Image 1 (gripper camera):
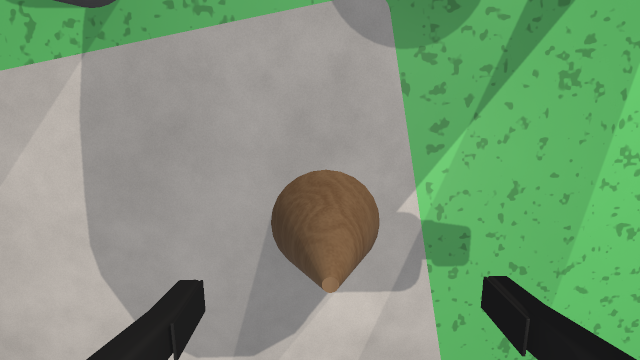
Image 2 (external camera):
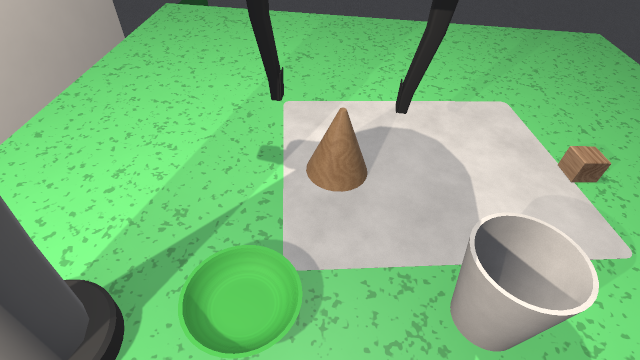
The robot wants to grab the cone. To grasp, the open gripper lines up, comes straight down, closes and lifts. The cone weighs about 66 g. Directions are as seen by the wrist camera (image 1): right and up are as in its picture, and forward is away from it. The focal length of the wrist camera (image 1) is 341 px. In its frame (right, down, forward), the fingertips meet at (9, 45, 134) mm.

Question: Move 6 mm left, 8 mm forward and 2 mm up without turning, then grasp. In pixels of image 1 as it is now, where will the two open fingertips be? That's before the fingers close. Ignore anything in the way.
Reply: (197, 282) and (458, 279)

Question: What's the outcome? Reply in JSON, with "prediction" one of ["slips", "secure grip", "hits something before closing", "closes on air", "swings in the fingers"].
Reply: {"prediction": "secure grip"}

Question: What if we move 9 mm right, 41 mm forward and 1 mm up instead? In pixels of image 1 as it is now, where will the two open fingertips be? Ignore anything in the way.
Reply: (249, 265) and (462, 263)

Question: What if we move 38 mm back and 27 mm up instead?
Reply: (158, 243) and (545, 238)

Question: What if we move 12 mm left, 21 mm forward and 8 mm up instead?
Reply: (192, 261) and (433, 258)

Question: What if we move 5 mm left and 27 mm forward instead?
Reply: (212, 275) and (443, 272)

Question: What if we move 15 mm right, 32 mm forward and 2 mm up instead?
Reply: (256, 268) and (480, 265)
